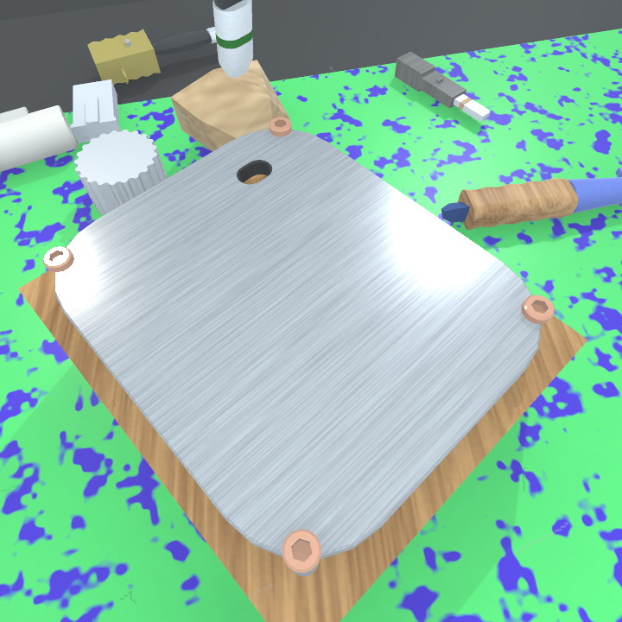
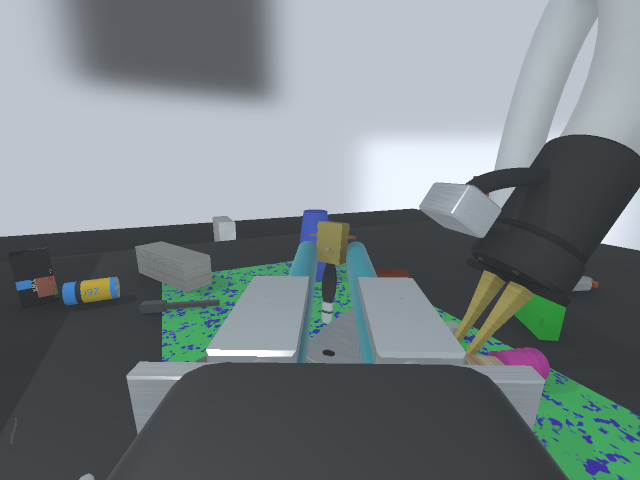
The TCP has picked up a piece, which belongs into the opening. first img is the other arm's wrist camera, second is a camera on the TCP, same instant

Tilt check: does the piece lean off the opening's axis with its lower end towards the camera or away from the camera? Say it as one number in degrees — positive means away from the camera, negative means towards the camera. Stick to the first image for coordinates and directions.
5.4
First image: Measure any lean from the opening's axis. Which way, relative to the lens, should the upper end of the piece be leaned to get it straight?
Away from the lens
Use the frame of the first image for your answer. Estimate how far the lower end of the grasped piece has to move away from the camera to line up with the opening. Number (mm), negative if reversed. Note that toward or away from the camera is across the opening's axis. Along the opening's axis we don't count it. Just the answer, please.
-2.3
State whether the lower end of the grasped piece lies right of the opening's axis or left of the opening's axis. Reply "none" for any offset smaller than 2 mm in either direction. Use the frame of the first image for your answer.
none
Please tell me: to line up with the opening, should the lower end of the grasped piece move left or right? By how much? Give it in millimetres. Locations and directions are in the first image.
Right, 0.6 mm
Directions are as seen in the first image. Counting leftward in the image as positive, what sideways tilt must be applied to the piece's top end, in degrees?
4.3°
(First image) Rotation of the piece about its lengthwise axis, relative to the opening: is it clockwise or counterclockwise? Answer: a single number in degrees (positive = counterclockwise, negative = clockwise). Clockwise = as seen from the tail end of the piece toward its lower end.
3.4
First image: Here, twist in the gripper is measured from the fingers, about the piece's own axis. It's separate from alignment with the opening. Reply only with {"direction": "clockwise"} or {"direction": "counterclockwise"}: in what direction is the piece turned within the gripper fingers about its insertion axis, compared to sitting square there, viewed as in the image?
{"direction": "clockwise"}
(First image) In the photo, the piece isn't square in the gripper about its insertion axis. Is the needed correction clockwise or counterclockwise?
Counterclockwise
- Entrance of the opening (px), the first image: [254, 171]
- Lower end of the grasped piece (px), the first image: [236, 71]
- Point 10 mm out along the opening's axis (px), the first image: [249, 136]
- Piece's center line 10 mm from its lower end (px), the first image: [233, 20]
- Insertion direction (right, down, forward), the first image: [0.01, 0.53, 0.85]
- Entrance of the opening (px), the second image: [328, 353]
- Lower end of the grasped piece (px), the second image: [326, 322]
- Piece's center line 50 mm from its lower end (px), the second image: [332, 244]
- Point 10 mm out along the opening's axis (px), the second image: [328, 339]
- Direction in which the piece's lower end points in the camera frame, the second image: [-0.07, 0.98, 0.16]
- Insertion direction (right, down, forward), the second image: [-0.02, 0.97, 0.26]
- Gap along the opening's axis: 23.4 mm
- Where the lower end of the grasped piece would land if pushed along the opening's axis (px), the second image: [325, 354]
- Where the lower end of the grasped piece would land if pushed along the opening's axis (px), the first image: [251, 165]
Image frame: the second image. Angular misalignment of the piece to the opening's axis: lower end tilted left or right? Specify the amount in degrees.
Left, 3.1 degrees
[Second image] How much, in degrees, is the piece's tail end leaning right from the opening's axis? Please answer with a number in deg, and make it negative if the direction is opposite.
3.1
